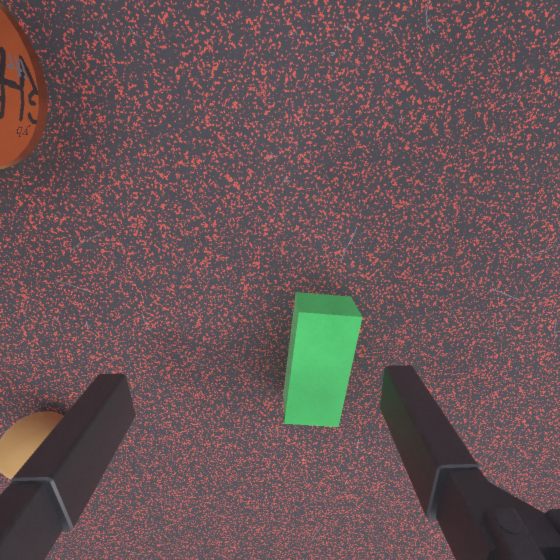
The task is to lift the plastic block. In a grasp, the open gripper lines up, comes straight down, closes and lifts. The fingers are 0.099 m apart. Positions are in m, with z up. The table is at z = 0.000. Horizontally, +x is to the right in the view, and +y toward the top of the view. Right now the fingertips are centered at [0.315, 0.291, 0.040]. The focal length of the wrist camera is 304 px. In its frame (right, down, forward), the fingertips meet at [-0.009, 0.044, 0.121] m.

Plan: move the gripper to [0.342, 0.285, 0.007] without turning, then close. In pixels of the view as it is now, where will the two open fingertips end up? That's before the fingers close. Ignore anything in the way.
[217, 357] and [412, 352]

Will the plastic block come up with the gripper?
Yes
